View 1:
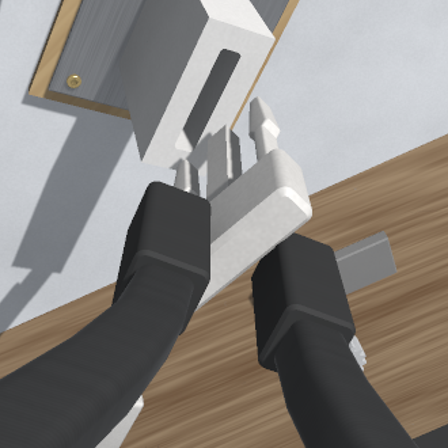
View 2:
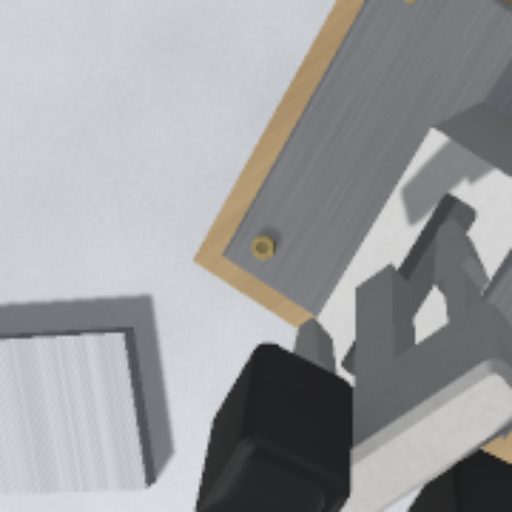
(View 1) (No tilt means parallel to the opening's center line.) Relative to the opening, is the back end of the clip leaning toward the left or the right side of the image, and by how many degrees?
Toward the left side, 9 degrees
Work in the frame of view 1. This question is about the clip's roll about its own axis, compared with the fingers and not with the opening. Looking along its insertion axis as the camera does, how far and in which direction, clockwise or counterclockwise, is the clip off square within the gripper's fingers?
It's 23° clockwise off square in the fingers.
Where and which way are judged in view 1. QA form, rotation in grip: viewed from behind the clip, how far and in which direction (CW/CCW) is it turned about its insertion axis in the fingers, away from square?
23° CW
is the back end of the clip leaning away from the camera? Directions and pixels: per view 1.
no
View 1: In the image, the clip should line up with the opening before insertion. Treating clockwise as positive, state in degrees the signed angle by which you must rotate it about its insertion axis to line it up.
-23°
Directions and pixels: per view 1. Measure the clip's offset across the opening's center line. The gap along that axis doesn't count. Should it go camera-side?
Yes.
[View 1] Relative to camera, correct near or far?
Near
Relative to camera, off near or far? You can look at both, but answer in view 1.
Far
